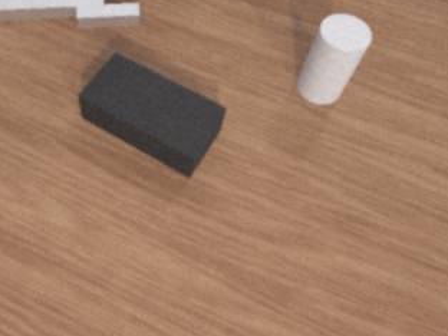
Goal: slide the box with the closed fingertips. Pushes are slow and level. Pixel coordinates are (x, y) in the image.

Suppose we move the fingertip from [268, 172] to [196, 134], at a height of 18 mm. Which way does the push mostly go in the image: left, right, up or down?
left

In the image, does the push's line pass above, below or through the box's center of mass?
Through it

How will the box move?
It slides along with almost no turn.
